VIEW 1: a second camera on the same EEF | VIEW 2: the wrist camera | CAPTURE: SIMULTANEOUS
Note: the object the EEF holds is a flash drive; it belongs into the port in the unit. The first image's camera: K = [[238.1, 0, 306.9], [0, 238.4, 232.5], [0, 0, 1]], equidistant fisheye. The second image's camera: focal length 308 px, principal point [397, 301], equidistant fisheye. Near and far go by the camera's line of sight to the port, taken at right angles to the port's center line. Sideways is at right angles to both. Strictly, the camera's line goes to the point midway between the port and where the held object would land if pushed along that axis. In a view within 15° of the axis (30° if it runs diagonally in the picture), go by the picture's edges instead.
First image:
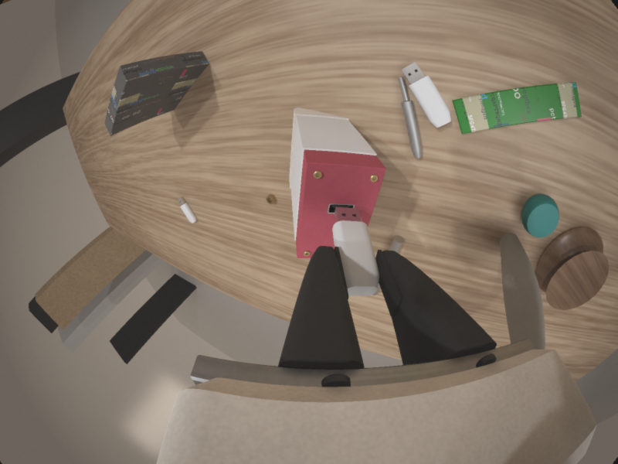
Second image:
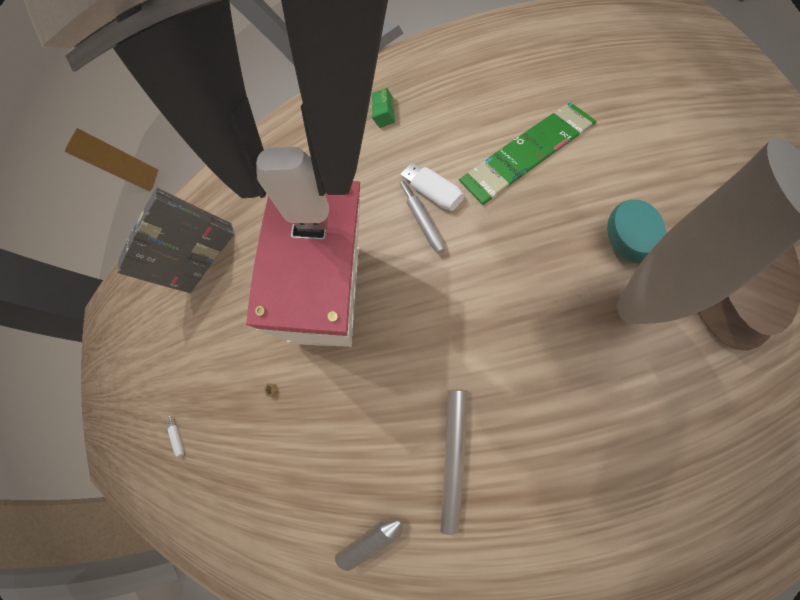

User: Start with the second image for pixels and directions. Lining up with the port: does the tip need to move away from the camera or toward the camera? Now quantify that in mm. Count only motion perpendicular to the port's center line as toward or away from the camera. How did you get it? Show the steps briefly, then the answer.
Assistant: The second image: tip at [312, 224], port at [308, 231]
The first image: tip at [346, 210], port at [341, 208]
Let g be the gap along the axis, d the offset away from the second image's camera, and s the offset to the right in the second image
s ≈ 2.3 mm
In the second image it looks 2.1 mm out along the axis: 0.43 g + 0.9 d - 0.02 s = 2.1
In the first image it looks 1.8 mm out along the axis: 0.63 g - 0.77 d + 0.03 s = 1.8
Solving: g = 3.6 mm, d = 0.7 mm
Final answer: Toward, 0.7 mm
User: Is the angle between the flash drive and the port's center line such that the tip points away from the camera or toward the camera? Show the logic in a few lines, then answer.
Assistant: Tip at [312, 224]
30 mm back along its center line: [294, 187]
If it were straight, that would be at [301, 182]
The difference has a component of 2.6 px toward the camera
At about 2.7 px/mm, that's 2.6 / 2.7 = 1.0 mm
Its back end leans asin(1.0 / 30) = 2° that way, so its tip points away from the camera
Final answer: Away
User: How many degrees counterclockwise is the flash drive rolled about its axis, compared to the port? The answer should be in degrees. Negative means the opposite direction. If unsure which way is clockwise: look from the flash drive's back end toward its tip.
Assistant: 1
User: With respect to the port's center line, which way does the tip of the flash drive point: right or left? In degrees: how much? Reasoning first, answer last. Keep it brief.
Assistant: Tip at [312, 224]
30 mm back along its center line: [294, 187]
If it were straight, that would be at [301, 182]
The difference has a component of 9.0 px left
At about 3.35 px/mm, that's 9.0 / 3.35 = 2.7 mm
Its back end leans asin(2.7 / 30) = 5° that way, so its tip points right
Final answer: Right, 5 degrees
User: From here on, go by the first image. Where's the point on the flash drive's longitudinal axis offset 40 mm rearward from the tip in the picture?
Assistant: [359, 278]
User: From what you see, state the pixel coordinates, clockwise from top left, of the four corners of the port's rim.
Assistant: [329, 204], [353, 205], [351, 213], [328, 212]
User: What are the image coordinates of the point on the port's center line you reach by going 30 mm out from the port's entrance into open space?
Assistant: [354, 251]
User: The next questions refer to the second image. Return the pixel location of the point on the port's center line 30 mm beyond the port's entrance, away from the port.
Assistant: [296, 192]
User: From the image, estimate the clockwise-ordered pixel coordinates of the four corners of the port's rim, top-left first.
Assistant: [294, 224], [325, 226], [323, 238], [292, 236]
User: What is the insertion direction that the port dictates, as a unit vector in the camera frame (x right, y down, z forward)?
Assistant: [-0.14, 0.19, 0.97]
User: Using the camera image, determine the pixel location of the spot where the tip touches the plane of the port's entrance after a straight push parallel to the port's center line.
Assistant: [313, 227]
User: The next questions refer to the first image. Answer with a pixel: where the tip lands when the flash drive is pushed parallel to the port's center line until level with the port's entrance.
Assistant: [345, 206]
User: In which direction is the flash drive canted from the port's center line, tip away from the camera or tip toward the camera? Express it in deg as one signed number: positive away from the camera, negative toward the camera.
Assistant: -2
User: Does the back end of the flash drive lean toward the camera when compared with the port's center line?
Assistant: No
